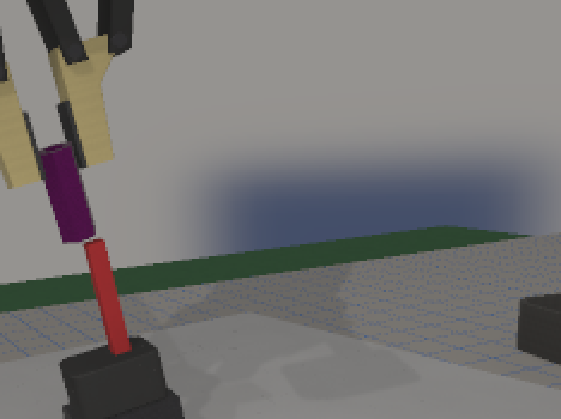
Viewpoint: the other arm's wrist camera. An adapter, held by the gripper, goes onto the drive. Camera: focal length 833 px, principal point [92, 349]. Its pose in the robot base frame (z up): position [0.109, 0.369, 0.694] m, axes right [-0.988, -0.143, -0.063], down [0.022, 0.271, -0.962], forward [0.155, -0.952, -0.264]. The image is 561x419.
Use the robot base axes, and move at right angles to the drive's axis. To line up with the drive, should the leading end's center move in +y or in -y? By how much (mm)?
Hard to tell from this view: probably between 9.0 mm -y and 5.0 mm +y. I'd look again from closer, or from another side.
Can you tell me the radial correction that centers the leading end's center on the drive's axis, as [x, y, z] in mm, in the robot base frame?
[-4.3, 1.5, 0.6]
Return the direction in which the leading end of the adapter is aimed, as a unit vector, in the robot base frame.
[-0.18, -0.21, -0.96]
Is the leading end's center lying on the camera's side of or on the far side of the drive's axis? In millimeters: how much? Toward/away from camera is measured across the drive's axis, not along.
Can't tell exactly from this view: probably between 12.0 mm to the camera's side and 6.0 mm to the far side. I'd look again from closer, or from another side.
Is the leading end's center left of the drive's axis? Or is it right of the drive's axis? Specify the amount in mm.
Left, 4.0 mm
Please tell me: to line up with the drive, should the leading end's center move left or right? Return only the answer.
Right
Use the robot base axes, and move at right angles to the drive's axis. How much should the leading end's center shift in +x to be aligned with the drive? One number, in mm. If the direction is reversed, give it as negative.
-4.3
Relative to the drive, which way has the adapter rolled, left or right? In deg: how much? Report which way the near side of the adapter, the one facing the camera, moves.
Unclear from this view: probably between 33 degrees left and 2 degrees left. I'd look again from closer, or from another side.
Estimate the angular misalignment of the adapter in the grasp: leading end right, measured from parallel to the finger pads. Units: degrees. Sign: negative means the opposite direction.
3
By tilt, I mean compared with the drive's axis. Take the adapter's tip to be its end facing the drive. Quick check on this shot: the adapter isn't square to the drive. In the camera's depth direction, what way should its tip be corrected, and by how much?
Toward the camera, 7°
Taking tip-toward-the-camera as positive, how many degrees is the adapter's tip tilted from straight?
-7 degrees
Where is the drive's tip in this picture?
[93, 241]
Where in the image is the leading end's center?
[80, 236]
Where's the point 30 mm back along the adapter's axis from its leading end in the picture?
[54, 151]
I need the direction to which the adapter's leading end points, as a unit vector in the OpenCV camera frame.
[0.27, 0.87, 0.42]
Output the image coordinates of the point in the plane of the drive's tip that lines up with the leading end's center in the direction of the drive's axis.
[81, 243]
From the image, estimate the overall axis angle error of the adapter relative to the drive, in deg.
8 degrees
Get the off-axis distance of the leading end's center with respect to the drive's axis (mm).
4.6 mm
